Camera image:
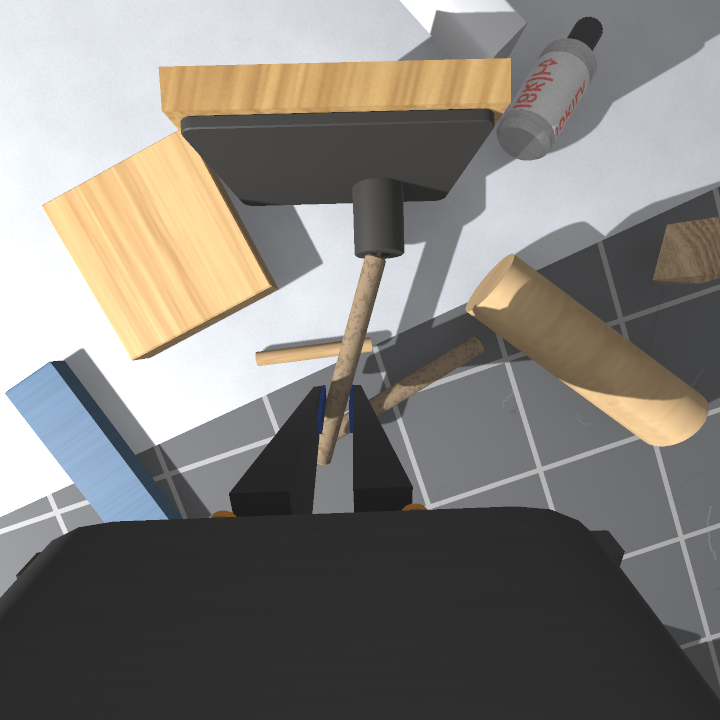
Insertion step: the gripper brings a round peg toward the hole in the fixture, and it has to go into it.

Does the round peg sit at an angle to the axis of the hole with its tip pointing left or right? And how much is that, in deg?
Right, 17 degrees

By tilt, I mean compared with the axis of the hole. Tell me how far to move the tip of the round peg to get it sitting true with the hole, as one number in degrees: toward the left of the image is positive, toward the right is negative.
17°

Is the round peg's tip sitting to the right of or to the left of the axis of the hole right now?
Left

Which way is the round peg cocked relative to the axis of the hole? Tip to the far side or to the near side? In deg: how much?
Near side, 1 degree

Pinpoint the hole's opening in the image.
(379, 254)

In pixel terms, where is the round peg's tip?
(376, 256)

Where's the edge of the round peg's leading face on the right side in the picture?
(384, 259)

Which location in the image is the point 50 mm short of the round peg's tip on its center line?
(340, 389)

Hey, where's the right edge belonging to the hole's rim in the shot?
(390, 254)

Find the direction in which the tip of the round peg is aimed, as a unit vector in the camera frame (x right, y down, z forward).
[0.26, -0.96, -0.11]

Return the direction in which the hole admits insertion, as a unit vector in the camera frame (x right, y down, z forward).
[-0.03, -1.00, -0.09]

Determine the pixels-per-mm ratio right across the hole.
2.7

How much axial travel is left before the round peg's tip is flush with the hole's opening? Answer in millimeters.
1 mm

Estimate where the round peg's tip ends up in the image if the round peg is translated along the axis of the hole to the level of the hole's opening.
(376, 253)
